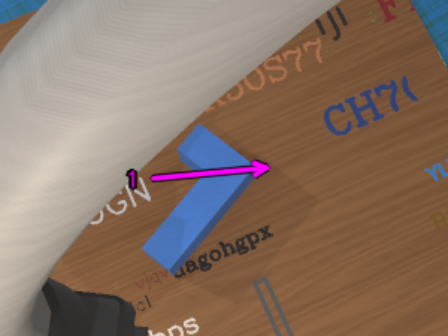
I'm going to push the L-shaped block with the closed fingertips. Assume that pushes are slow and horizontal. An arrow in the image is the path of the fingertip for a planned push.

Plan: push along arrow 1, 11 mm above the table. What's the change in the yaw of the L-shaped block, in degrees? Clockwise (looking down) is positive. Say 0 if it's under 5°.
58
